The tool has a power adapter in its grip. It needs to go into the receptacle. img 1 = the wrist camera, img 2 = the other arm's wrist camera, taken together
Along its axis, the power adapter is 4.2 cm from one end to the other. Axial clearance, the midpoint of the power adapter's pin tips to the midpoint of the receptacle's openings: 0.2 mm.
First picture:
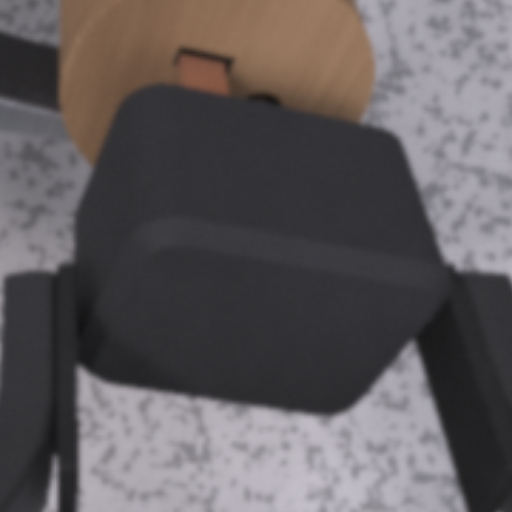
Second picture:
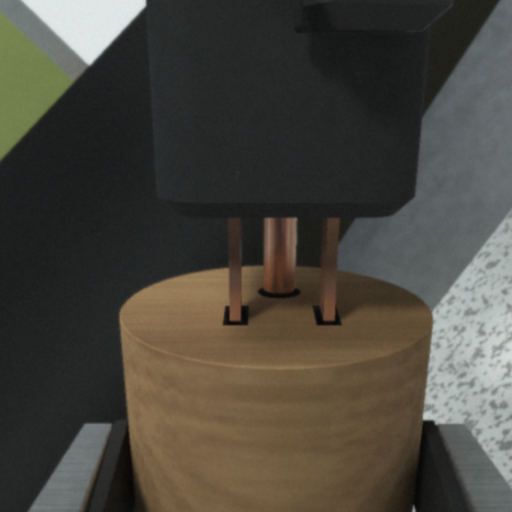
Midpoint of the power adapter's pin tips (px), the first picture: (218, 102)
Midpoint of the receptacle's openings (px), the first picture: (221, 102)
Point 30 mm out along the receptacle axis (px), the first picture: (249, 260)
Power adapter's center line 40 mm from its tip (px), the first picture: (256, 325)
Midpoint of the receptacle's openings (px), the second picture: (280, 303)
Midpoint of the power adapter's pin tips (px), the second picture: (280, 303)
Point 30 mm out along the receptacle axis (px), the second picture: (283, 82)
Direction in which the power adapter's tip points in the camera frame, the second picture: [0.00, 0.91, 0.41]
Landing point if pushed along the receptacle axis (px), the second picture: (280, 304)
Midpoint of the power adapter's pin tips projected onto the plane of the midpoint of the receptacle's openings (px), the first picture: (218, 101)
